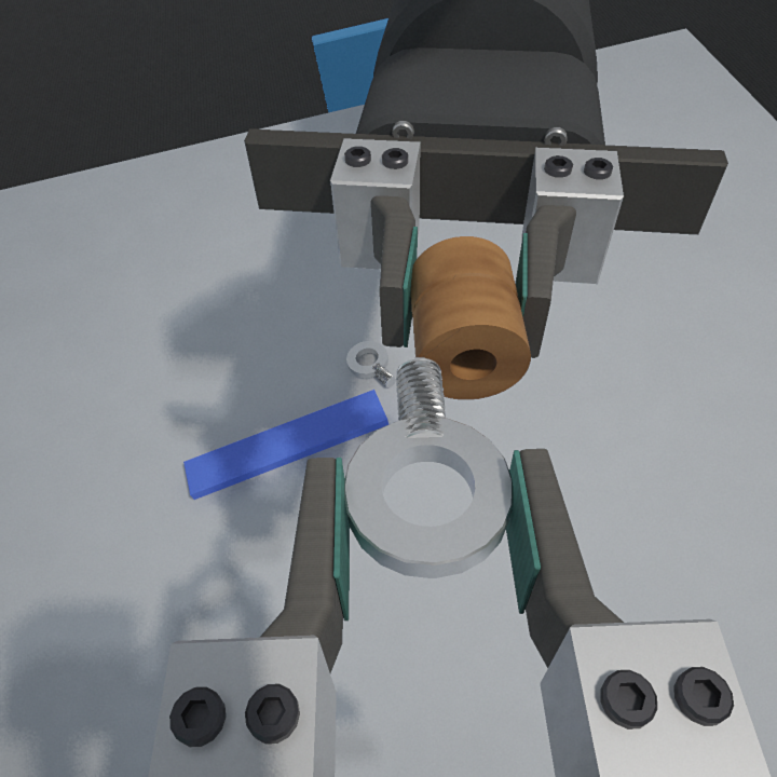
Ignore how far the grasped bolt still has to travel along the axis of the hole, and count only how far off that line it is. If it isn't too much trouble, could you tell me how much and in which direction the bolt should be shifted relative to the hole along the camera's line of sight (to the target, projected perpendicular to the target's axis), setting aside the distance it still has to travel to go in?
2.2 mm away from the camera
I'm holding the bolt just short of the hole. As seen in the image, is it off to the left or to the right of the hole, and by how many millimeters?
To the left, 9.7 mm
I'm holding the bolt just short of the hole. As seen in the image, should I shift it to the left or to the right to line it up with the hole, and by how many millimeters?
To the right, 9.7 mm
